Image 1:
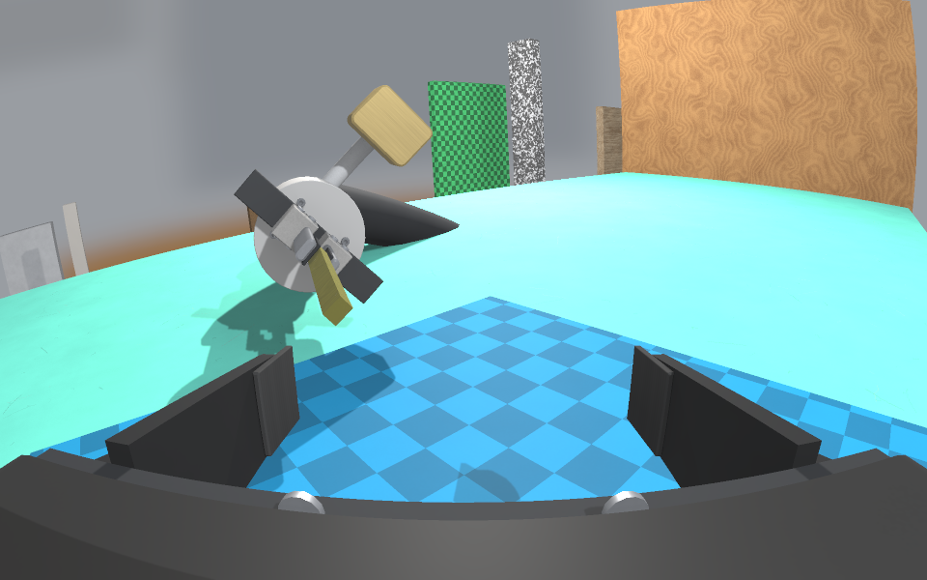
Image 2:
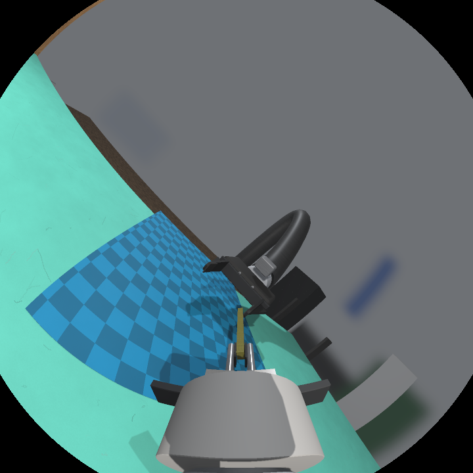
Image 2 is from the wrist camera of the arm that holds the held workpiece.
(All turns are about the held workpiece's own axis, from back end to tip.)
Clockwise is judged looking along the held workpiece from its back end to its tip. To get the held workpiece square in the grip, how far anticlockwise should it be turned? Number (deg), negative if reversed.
-4
